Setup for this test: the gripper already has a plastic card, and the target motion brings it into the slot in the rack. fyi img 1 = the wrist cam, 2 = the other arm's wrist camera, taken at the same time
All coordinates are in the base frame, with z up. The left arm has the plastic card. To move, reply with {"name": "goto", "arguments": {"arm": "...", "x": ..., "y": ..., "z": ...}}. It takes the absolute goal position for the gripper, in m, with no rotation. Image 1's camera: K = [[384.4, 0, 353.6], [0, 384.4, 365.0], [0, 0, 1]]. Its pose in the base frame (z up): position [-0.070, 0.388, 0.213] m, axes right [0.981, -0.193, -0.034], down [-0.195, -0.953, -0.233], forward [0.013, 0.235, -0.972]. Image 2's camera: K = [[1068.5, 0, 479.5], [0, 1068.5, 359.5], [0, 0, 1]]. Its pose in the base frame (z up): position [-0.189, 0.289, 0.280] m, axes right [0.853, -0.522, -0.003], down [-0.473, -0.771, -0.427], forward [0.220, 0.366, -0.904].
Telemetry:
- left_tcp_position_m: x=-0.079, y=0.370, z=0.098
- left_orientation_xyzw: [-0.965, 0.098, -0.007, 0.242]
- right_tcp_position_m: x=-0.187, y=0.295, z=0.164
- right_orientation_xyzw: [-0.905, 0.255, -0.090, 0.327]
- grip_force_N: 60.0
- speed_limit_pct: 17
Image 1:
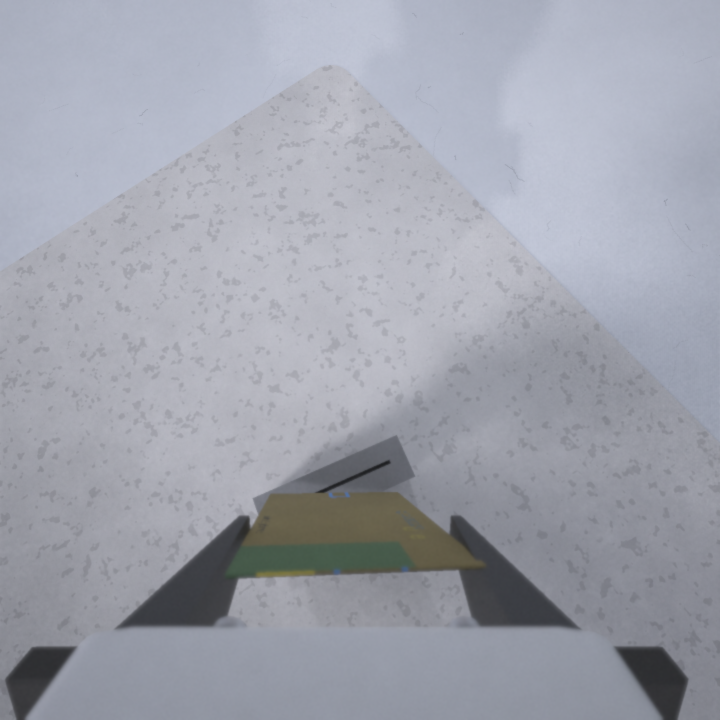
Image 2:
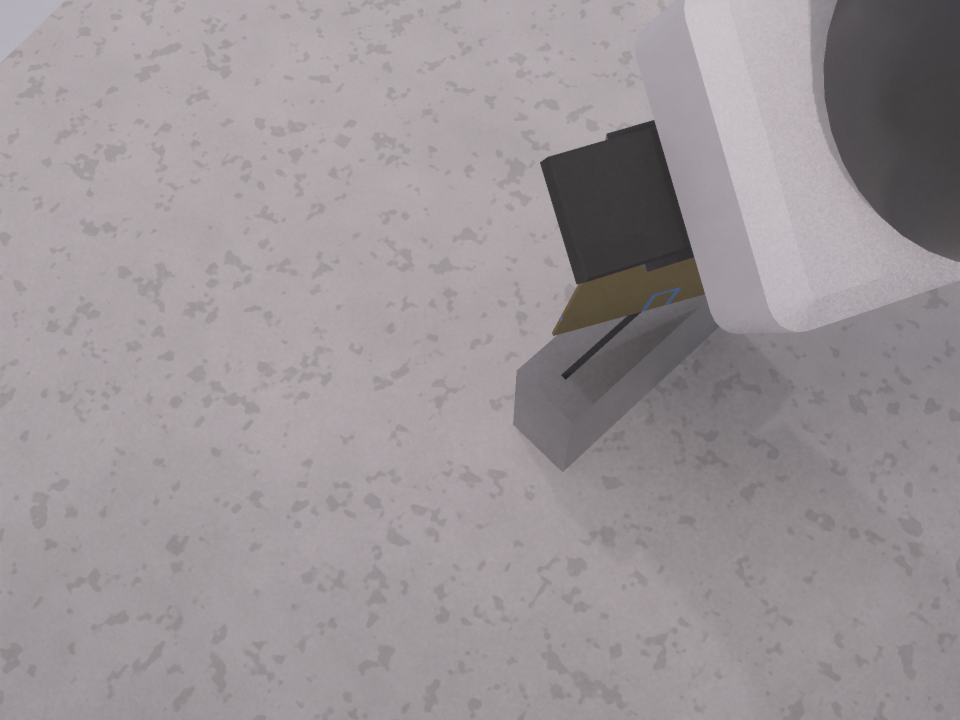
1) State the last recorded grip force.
60.0 N
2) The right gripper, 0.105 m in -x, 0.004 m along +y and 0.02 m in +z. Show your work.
Now at x=-0.187, y=0.295, z=0.164
Move by x=-0.105, y=0.004, z=0.020
x: -0.187 - 0.105 = -0.292
y: 0.295 + 0.004 = 0.299
z: 0.164 + 0.020 = 0.184
So: {"name": "goto", "arguments": {"arm": "right", "x": -0.292, "y": 0.299, "z": 0.184}}
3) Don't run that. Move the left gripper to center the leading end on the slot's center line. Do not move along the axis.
{"name": "goto", "arguments": {"arm": "left", "x": -0.080, "y": 0.373, "z": 0.098}}
